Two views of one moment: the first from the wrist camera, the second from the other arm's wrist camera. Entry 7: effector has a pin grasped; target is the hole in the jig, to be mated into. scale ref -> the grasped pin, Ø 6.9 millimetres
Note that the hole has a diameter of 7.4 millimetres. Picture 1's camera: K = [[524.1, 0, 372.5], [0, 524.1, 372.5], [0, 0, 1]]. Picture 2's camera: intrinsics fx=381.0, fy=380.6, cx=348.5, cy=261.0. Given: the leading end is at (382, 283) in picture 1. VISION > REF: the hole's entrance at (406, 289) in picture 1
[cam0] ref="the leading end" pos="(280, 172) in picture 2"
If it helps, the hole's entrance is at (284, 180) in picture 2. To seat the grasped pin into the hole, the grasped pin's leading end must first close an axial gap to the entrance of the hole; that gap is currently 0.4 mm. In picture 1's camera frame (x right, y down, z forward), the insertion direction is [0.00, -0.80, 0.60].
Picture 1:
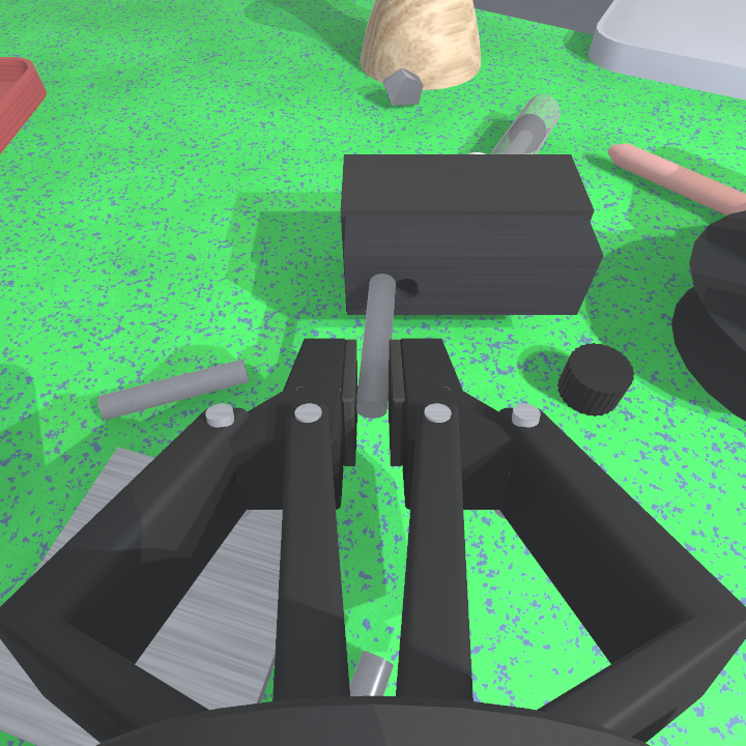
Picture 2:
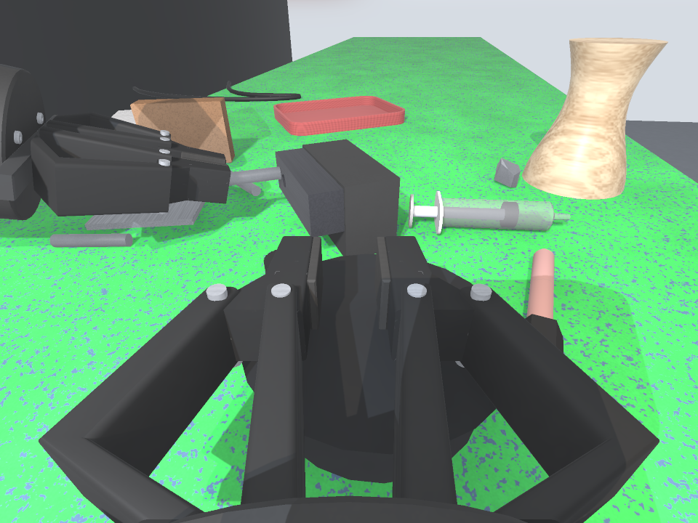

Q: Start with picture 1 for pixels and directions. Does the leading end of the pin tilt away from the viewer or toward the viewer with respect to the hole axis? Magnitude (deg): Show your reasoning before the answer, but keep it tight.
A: Leading end at (382, 283)
30 mm back along its center line: (374, 374)
If it were straight, that would be at (384, 374)
The difference has a component of 0.4 px toward the viewer
At about 2.61 px/mm, that's 0.4 / 2.61 = 0.2 mm
Its rear end leans asin(0.2 / 30) = 0° that way
Answer: 0°
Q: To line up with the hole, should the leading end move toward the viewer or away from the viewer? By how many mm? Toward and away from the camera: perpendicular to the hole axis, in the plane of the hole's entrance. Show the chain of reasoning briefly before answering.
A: Picture 1: leading end at (382, 283), hole at (406, 289)
Picture 2: leading end at (280, 172), hole at (284, 180)
Let g be the gap along the axis, d the offset away from picture 1's camera, and s the offset to the right in picture 1
s ≈ -6.2 mm
In picture 1 it looks -1.8 mm out along the axis: 0.7 g + 0.72 d + 0.02 s = -1.8
In picture 2 it looks 1.3 mm out along the axis: 0.98 g + 0.06 d - 0.17 s = 1.3
Solving: g = 0.4 mm, d = -2.7 mm
Answer: Away, 2.7 mm
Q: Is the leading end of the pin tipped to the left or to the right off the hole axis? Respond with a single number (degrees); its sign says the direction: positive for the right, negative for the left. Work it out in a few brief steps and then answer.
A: Leading end at (382, 283)
30 mm back along its center line: (374, 374)
If it were straight, that would be at (384, 374)
The difference has a component of 9.5 px to the left
At about 4.35 px/mm, that's 9.5 / 4.35 = 2.2 mm
Its rear end leans asin(2.2 / 30) = 4° that way, so its leading end points to the right
Answer: 4
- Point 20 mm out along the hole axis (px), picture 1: (409, 346)
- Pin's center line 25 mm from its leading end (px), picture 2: (234, 178)
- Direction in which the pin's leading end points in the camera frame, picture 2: [0.95, -0.18, 0.24]
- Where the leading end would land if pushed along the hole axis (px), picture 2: (280, 172)
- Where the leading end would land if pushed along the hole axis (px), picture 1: (382, 282)
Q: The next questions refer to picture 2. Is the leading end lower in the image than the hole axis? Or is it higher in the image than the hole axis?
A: Higher
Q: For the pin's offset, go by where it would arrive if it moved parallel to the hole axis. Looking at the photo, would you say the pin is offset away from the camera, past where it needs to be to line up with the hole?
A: Yes
